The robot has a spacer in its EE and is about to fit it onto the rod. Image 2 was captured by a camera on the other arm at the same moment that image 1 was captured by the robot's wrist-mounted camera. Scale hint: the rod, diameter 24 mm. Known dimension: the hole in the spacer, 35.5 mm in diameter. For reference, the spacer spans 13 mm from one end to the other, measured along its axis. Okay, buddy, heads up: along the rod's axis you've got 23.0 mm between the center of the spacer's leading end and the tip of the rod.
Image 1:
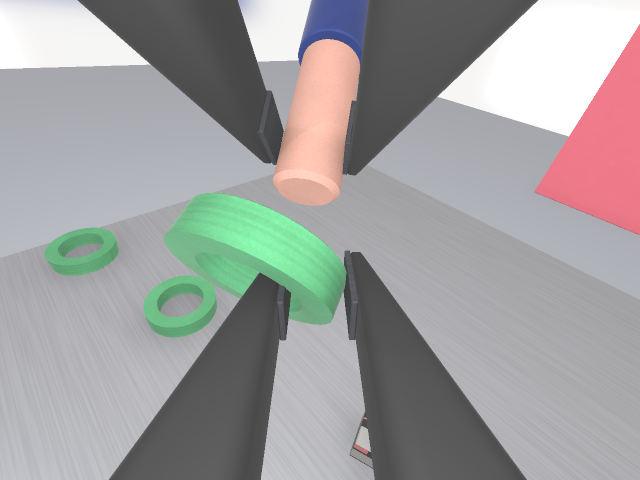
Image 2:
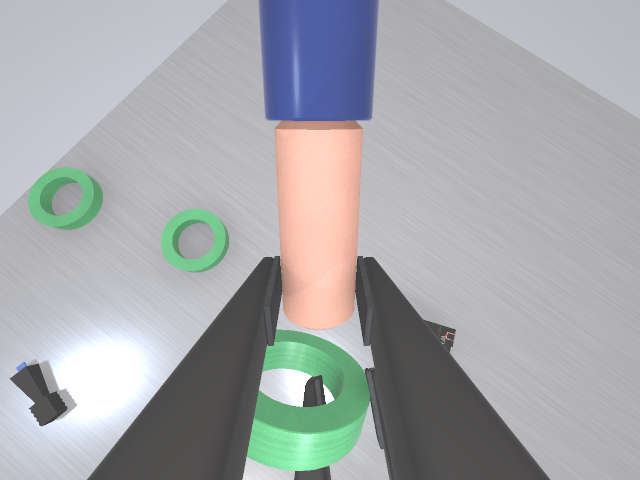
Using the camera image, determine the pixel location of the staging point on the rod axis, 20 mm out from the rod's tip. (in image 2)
[318, 357]

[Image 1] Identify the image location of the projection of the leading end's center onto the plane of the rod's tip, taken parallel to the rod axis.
[282, 186]

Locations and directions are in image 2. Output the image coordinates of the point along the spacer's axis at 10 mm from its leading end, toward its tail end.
[291, 393]

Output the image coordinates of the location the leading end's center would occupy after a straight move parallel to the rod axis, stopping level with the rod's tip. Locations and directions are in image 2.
[295, 315]

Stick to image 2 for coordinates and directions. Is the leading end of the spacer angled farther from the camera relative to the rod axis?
yes

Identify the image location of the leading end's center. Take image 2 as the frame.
[296, 369]

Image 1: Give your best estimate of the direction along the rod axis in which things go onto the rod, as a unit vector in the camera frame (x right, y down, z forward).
[0.17, -0.93, 0.32]

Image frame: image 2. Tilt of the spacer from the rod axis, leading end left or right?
right

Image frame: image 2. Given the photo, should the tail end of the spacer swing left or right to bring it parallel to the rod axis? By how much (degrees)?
right, 13 degrees

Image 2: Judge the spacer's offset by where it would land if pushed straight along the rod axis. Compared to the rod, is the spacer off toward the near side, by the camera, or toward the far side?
Toward the near side, 2 mm.

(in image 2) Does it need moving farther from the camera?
Yes.

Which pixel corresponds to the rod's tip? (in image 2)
[318, 311]

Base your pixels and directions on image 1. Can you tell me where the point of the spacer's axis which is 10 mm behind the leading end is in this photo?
[252, 276]

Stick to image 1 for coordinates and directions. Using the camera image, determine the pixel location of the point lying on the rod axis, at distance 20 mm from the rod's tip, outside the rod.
[294, 246]

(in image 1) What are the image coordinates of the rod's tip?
[305, 193]

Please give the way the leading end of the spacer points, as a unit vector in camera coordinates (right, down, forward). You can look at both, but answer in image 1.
[0.38, -0.81, 0.44]

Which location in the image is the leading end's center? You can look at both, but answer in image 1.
[267, 249]

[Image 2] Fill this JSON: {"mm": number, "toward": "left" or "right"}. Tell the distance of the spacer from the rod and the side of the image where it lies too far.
{"mm": 8, "toward": "left"}

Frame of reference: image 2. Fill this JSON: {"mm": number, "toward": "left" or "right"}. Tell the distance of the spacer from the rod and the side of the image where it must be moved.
{"mm": 8, "toward": "right"}

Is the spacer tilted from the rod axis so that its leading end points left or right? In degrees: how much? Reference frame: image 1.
right, 14 degrees

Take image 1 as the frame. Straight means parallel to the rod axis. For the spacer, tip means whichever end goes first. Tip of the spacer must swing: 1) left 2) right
1
